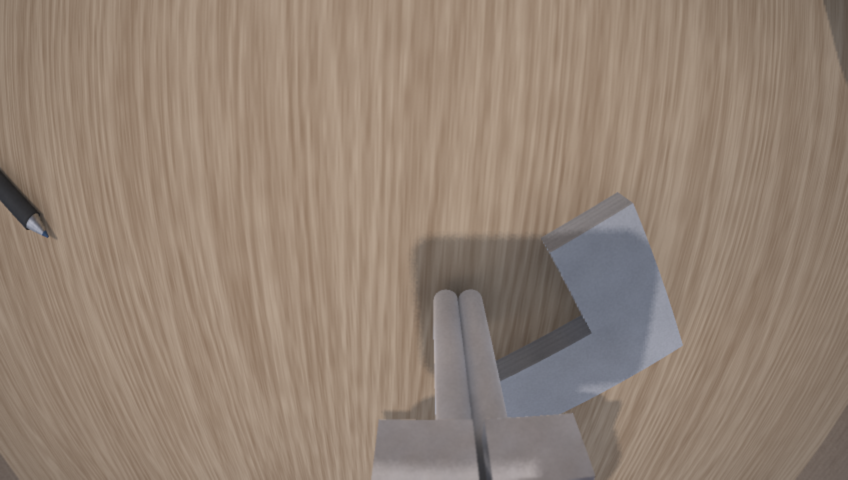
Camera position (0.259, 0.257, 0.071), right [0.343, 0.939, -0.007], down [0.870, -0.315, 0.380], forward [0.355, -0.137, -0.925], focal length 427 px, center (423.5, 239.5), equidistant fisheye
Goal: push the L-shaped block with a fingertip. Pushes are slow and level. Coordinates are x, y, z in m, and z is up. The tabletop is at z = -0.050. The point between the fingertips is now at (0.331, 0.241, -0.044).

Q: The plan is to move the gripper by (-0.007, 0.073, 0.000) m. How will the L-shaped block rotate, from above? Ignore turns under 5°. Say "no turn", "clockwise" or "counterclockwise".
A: clockwise
